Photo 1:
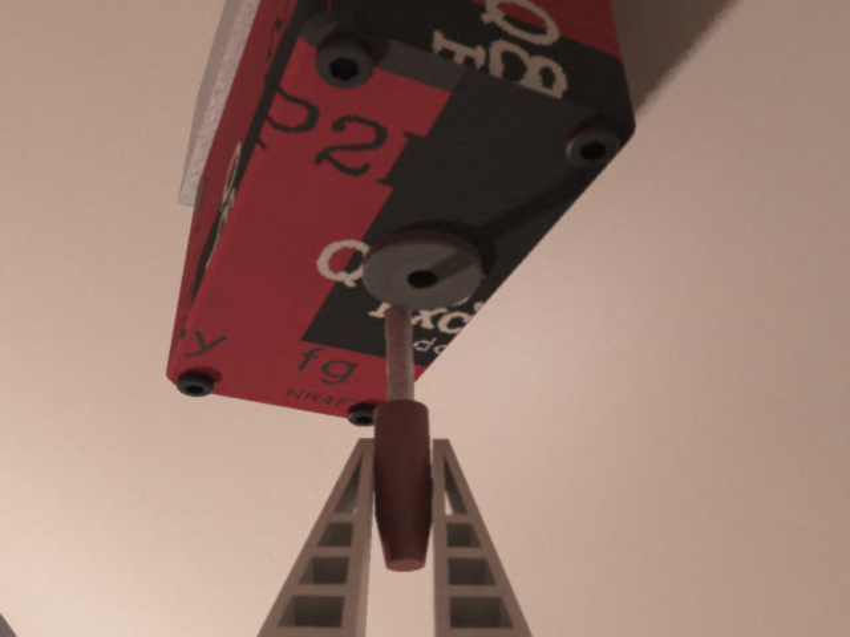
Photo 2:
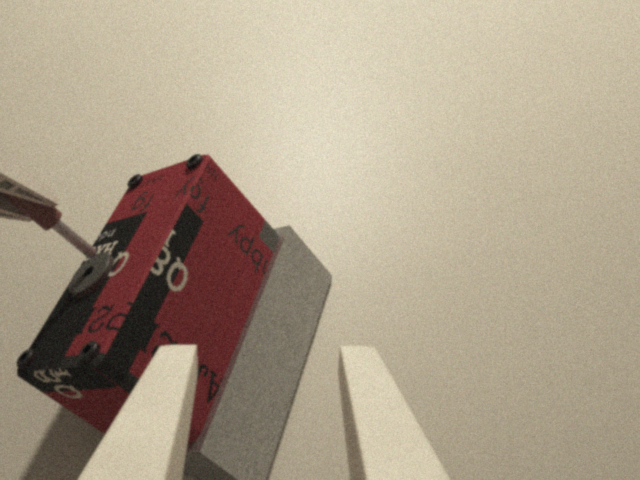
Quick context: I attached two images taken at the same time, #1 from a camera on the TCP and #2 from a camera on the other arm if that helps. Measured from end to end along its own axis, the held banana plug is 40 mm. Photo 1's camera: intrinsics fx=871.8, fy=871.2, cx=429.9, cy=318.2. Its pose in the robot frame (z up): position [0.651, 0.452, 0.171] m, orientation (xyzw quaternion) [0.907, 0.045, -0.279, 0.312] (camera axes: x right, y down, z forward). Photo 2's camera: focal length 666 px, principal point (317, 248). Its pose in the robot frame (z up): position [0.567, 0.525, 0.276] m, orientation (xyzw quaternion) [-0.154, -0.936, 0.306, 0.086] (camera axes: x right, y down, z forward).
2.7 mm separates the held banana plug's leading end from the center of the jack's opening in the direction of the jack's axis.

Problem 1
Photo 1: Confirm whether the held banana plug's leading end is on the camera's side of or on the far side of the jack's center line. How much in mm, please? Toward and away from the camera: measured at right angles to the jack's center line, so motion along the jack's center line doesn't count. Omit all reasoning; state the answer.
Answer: 4 mm to the far side
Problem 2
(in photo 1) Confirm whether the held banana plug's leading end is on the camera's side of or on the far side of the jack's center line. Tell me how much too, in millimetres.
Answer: 4 mm to the far side
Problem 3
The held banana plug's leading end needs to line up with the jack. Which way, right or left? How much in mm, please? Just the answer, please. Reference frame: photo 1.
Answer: 4 mm right
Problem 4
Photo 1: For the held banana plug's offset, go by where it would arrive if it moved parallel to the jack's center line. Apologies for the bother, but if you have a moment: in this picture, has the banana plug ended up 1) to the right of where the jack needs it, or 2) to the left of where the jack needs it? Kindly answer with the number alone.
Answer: 2
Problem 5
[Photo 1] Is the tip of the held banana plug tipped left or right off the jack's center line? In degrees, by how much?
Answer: 1 deg left
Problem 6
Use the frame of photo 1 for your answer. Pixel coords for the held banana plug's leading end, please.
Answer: (398, 308)
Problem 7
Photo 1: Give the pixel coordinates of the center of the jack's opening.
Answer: (422, 278)
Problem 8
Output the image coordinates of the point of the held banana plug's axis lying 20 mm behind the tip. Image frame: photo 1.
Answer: (401, 424)
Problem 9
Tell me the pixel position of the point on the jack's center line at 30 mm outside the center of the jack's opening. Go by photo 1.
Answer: (425, 460)
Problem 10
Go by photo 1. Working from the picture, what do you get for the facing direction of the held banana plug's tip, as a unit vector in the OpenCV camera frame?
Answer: [-0.04, -0.84, 0.55]
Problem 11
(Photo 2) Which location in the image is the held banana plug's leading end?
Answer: (93, 254)
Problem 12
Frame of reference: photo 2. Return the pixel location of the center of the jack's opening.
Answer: (88, 271)
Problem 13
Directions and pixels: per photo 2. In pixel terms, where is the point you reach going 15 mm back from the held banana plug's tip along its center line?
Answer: (60, 227)
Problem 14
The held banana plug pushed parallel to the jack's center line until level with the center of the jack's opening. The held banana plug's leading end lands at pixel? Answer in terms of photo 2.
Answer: (98, 259)
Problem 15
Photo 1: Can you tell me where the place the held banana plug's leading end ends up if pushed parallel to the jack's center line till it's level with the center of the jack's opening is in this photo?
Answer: (398, 294)
